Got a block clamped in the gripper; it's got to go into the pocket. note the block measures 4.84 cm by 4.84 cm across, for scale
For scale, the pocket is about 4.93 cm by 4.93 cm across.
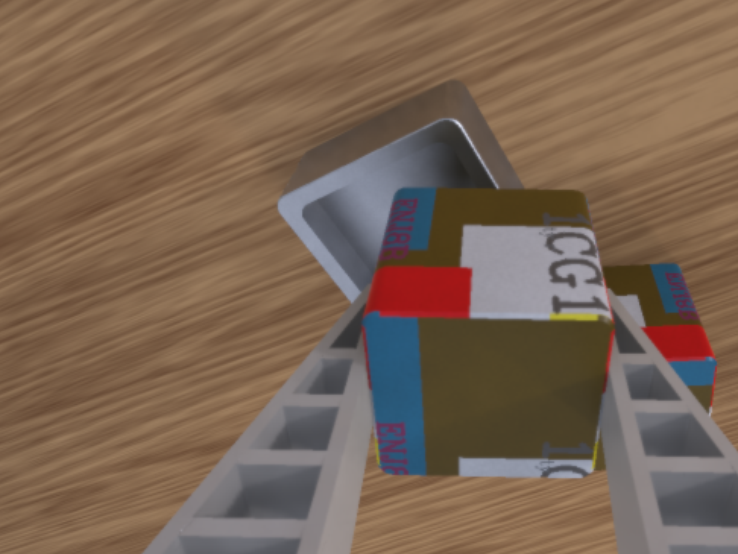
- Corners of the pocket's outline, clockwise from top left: x=296, y=209, x=446, y=137, x=527, y=269, x=387, y=326

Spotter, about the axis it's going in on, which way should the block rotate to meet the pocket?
Counterclockwise

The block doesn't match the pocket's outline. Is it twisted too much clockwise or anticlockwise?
clockwise

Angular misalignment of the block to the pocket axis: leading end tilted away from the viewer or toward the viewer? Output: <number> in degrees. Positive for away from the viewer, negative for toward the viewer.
-1
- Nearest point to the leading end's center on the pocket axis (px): x=407, y=277
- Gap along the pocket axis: 17.8 mm
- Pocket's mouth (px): x=414, y=240
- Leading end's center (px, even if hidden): x=489, y=265

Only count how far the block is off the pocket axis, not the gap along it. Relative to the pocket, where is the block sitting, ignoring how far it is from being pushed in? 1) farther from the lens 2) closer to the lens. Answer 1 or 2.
2

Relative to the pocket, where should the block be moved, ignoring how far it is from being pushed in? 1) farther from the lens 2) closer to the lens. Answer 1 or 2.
1
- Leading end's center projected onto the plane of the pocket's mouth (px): x=490, y=228
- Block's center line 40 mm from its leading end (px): x=487, y=378
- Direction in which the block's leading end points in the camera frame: [0.01, -0.52, 0.86]
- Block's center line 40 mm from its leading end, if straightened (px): x=486, y=376
